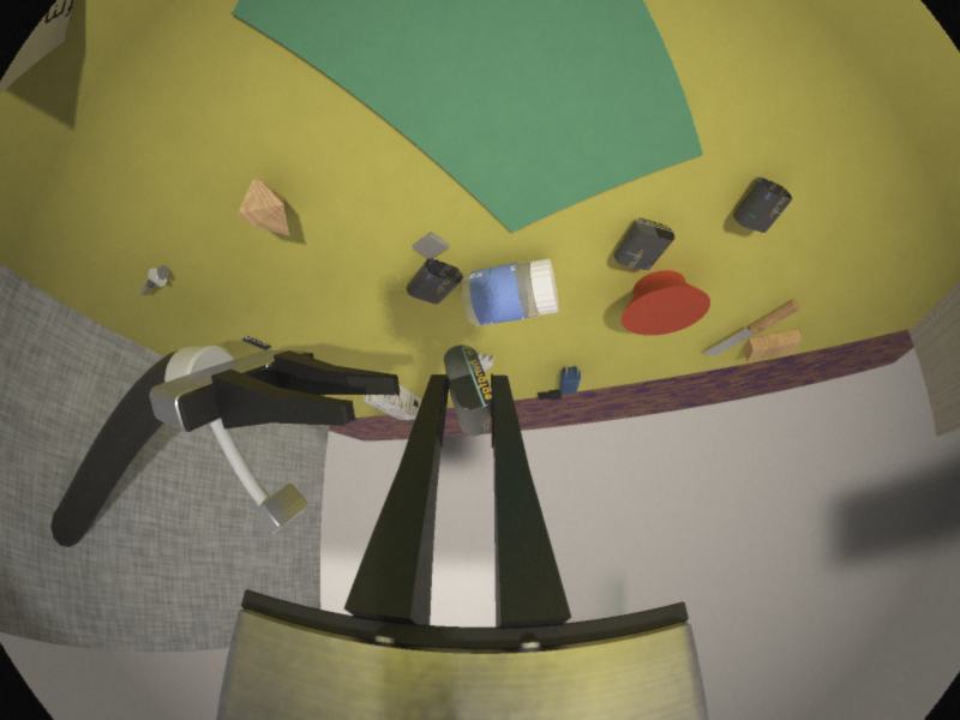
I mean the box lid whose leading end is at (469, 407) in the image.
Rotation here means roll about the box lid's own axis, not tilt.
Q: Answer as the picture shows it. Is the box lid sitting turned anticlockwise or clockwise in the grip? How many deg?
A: anticlockwise, 20°
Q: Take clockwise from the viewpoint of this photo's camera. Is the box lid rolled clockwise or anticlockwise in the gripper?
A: anticlockwise
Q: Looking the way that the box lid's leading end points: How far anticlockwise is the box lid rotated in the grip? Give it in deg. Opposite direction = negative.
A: 20
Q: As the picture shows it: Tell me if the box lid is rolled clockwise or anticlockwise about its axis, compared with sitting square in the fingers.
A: anticlockwise
